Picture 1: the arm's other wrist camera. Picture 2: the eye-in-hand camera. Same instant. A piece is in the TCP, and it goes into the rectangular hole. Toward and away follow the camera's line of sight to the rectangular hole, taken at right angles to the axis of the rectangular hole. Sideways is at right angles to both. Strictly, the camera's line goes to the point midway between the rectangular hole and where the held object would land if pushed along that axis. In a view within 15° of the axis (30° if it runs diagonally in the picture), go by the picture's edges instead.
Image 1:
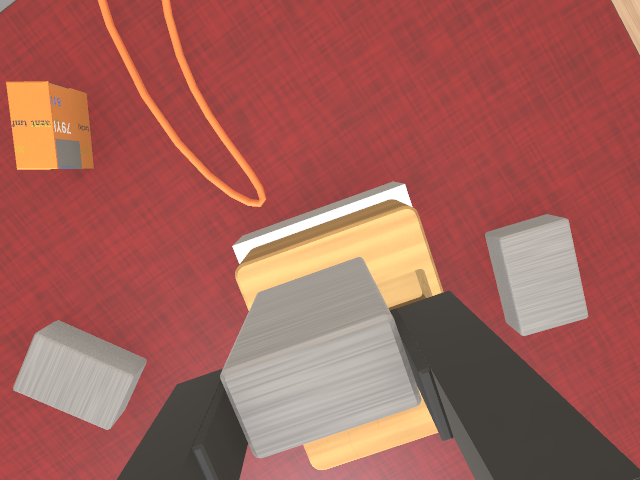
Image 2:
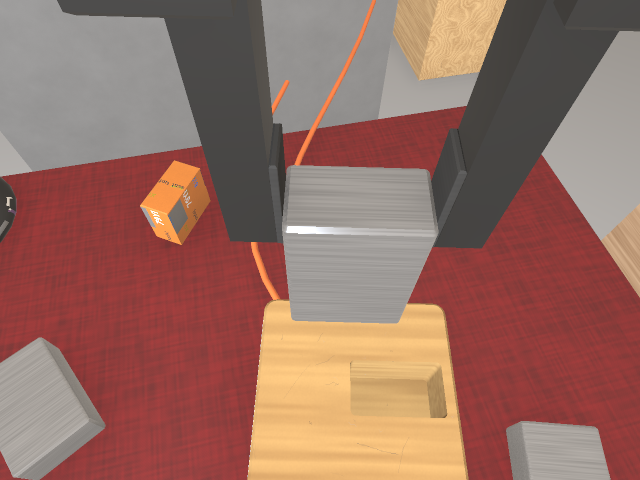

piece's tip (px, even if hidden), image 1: (319, 303)
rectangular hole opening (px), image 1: (388, 305)
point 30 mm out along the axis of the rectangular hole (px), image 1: (402, 332)
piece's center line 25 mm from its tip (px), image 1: (320, 331)
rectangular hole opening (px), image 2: (397, 388)
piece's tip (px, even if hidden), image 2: (344, 295)
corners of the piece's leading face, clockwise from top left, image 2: (297, 270), (392, 273), (395, 321), (294, 318)
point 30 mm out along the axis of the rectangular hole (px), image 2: (411, 366)
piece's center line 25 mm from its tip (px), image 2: (350, 260)
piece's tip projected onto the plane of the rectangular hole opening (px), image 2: (339, 332)
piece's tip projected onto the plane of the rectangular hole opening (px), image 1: (318, 275)
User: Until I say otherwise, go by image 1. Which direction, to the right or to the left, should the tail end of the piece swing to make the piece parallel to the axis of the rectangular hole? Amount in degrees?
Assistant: 0.0°
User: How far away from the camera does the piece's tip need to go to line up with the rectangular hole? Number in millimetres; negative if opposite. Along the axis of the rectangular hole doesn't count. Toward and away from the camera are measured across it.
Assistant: +21.7
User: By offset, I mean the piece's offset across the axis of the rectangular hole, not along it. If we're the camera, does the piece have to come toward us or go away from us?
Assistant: away from us
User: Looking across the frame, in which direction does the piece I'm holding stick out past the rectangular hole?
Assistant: To the left.
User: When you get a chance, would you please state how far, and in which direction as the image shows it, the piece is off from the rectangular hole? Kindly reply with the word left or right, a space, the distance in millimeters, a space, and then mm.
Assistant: left 24.5 mm
